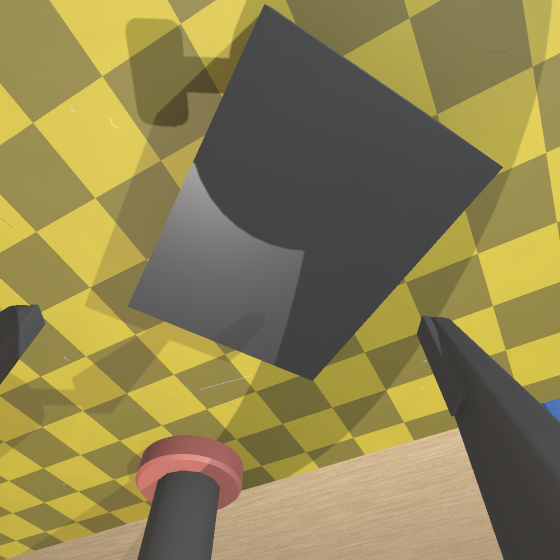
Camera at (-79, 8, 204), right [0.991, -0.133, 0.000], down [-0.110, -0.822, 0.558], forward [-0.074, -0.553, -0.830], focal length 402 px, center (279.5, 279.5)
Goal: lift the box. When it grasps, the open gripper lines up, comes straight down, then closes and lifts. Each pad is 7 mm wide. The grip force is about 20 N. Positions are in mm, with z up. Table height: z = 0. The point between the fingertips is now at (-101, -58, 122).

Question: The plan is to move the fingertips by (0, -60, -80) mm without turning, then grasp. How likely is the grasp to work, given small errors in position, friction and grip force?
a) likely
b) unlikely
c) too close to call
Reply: b

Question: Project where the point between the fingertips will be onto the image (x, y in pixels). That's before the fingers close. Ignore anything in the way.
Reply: (270, 309)

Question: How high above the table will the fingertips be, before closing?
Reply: 42 mm
